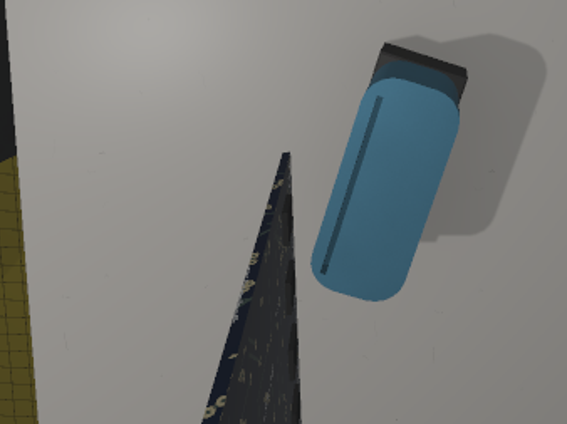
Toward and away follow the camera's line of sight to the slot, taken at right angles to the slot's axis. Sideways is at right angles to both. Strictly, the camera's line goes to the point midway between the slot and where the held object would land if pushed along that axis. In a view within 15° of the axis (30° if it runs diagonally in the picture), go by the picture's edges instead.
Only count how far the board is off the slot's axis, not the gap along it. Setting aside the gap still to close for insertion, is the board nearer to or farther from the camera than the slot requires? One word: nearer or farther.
nearer
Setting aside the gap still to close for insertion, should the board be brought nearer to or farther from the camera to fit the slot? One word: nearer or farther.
farther
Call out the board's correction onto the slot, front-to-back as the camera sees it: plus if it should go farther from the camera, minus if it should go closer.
+10.8 mm
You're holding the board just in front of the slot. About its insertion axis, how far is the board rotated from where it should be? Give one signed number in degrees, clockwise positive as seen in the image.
-18°
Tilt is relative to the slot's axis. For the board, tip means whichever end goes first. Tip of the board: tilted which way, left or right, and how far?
10° to the left
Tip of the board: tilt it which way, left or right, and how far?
10° to the right
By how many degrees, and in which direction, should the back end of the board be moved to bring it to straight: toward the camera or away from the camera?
5°, away from the camera
